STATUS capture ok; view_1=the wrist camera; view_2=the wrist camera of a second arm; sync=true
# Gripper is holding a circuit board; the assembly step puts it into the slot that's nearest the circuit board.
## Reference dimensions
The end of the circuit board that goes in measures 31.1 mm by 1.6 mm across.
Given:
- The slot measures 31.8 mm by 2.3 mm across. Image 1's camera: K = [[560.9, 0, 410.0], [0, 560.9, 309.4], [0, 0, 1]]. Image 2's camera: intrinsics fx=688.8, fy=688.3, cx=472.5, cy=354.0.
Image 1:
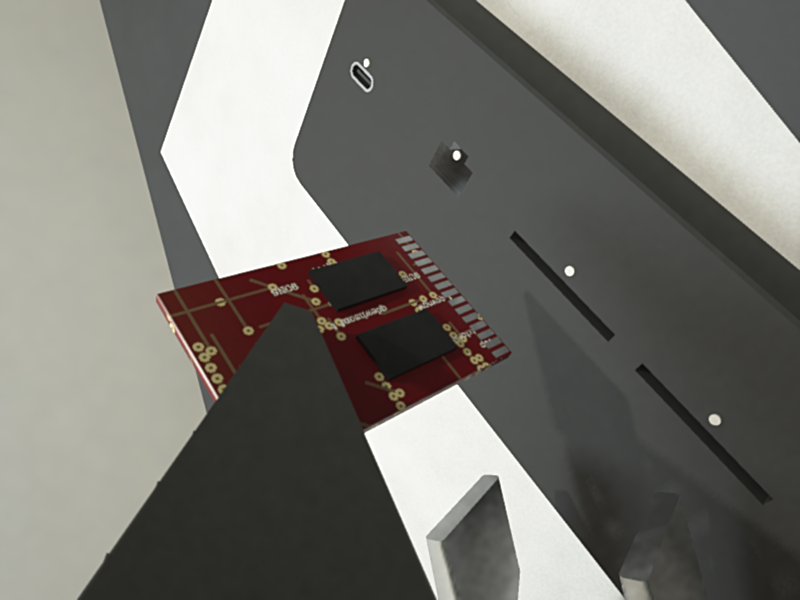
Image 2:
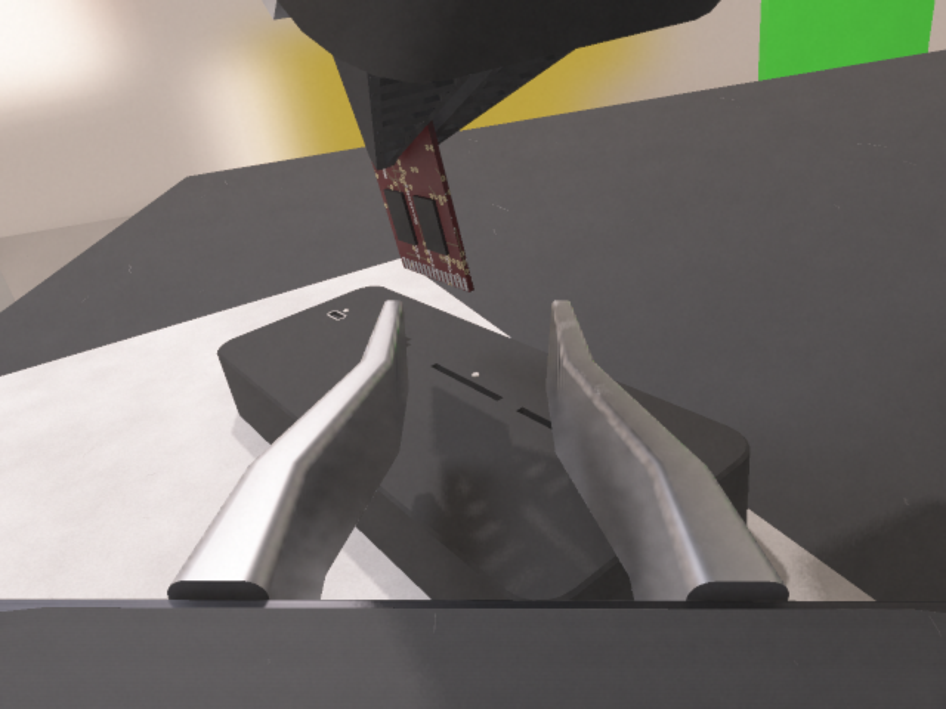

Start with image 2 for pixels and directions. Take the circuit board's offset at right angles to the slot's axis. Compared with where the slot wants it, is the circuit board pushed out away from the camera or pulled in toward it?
Pushed out

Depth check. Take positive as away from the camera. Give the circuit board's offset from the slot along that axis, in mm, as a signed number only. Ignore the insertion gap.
+4.4

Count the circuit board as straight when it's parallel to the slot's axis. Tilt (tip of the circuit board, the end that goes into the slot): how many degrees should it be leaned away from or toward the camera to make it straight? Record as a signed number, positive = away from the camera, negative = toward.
-4°

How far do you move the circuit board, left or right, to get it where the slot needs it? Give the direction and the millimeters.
2.5 mm right

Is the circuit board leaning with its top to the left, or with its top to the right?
Top to the left
